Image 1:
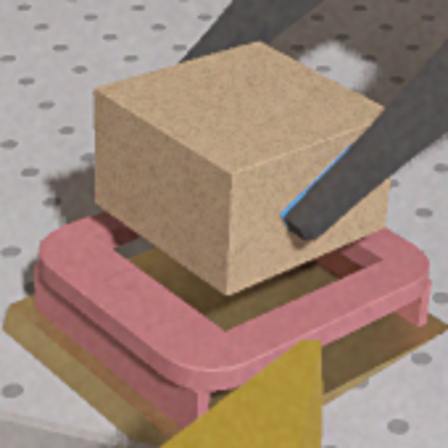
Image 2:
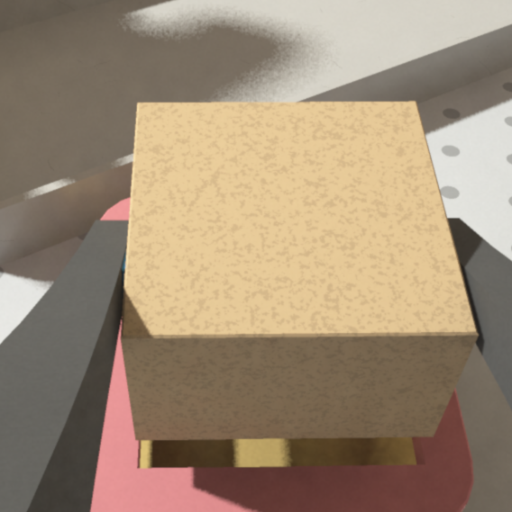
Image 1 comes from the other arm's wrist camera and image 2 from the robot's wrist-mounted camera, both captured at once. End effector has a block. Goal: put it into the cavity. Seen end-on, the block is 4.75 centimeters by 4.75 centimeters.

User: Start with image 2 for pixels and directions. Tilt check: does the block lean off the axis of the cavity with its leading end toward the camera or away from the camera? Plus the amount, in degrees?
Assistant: Toward, 0.1 degrees

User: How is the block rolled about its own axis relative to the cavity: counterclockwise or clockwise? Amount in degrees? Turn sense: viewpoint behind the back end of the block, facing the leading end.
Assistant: 0.0 degrees

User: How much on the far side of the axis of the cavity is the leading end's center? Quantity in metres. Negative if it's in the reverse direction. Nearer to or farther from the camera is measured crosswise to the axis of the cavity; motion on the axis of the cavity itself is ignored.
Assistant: 0.0001

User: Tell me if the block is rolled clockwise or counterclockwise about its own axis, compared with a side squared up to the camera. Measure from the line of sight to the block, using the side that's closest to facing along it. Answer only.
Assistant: Counterclockwise
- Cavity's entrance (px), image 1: (239, 247)
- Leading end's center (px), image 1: (241, 216)
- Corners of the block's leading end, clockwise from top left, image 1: (95, 204), (253, 149), (385, 228), (226, 297)
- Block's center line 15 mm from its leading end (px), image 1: (243, 159)
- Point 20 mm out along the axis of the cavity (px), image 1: (243, 173)
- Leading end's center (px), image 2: (275, 316)
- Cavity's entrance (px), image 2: (273, 344)
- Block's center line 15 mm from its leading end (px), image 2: (281, 264)
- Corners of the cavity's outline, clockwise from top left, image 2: (148, 245), (383, 243), (425, 464), (137, 468)
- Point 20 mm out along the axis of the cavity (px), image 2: (280, 279)
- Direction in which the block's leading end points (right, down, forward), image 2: [-0.01, 0.65, 0.76]
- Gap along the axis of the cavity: 0.0087 m
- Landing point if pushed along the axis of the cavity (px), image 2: (272, 343)
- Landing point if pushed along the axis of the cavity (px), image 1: (239, 248)

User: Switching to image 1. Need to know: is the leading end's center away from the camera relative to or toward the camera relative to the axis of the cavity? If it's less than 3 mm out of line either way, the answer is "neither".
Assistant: neither
